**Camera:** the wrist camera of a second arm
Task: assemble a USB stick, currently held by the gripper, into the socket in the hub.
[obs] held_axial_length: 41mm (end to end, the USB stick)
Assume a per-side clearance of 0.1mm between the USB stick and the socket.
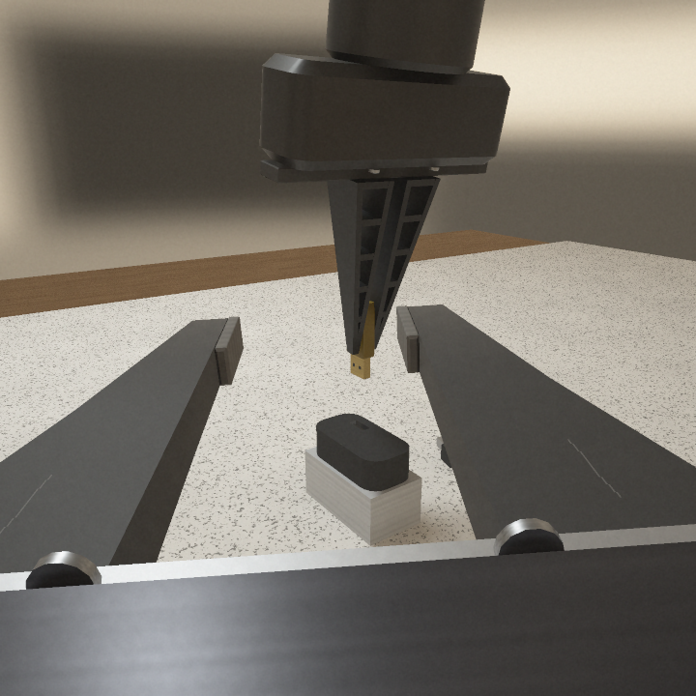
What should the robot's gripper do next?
It's lined up and straight, so slide it straight in.

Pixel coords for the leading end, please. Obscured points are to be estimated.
(360, 375)

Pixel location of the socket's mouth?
(359, 425)

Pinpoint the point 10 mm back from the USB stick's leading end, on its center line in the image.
(360, 357)

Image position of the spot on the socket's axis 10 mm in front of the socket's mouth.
(359, 408)

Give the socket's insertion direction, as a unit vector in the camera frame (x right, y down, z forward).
[0.00, 0.94, 0.33]

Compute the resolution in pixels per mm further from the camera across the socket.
0.8

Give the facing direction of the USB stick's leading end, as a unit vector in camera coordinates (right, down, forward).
[0.00, 0.94, 0.33]

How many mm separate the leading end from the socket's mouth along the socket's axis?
29.3 mm

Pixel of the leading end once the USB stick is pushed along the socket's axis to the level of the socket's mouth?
(359, 425)
